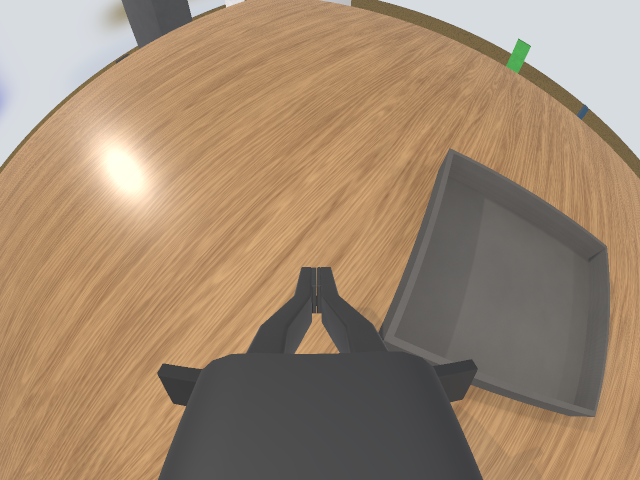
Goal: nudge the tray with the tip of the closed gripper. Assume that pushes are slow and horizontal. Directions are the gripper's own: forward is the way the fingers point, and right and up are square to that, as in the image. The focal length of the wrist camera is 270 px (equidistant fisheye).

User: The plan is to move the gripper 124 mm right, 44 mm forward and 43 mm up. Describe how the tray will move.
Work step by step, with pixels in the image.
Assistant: The push goes from (316, 280) to (477, 195).
In the image, it goes mostly right.
The center of mass is at (525, 290). Projected to the push's height, it's at (529, 287).
The push's line passes above the center of mass.
Pushing right, above the center of mass, turns it clockwise.
Answer: It slides, and turns clockwise by about 20° (seen from above).
